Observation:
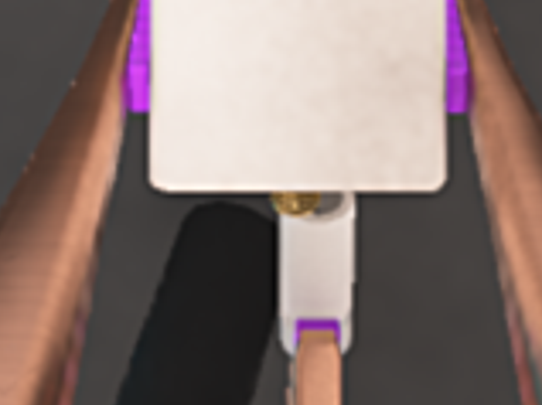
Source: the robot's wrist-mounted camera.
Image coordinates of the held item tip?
(295, 201)
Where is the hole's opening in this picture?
(317, 196)
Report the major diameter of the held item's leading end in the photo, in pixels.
48
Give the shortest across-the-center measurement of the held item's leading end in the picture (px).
34
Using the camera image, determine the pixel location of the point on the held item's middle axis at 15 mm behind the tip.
(296, 97)
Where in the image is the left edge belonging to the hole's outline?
(292, 196)
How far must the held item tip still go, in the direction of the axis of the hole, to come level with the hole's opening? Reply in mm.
4 mm
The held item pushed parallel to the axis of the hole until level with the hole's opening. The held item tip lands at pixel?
(295, 228)
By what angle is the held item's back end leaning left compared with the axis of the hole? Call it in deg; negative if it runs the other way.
0
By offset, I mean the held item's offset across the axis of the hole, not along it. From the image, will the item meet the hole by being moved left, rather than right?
No
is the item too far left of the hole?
yes
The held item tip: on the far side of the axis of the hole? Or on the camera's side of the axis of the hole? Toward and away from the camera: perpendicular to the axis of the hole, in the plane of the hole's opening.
camera's side
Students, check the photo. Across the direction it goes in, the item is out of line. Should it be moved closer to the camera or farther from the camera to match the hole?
Farther
